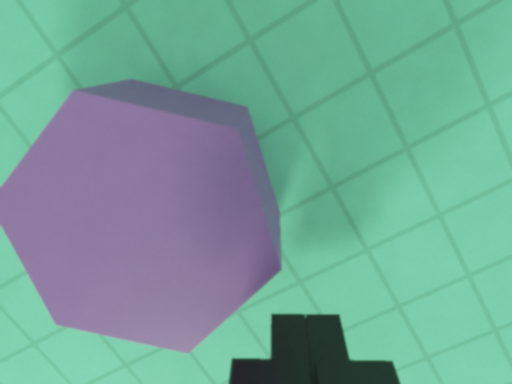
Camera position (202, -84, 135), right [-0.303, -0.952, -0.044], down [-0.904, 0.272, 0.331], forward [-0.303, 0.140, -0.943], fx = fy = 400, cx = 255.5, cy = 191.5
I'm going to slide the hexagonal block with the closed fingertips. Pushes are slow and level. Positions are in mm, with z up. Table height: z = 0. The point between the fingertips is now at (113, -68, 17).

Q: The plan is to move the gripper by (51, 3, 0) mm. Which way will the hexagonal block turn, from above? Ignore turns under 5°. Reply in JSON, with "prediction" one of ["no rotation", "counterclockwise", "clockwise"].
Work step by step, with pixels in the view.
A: The push goes from (304, 323) to (252, 193).
In the view, it goes mostly up.
The center of mass is at (158, 208). Projected to the push's height, it's at (161, 204).
The push's line passes right of the center of mass.
Pushing up, right of the center of mass, turns it counterclockwise.
Answer: {"prediction": "counterclockwise"}

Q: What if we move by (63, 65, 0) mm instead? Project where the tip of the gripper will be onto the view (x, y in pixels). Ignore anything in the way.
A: (57, 212)

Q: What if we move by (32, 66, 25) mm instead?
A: (60, 341)

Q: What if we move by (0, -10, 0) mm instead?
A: (332, 316)
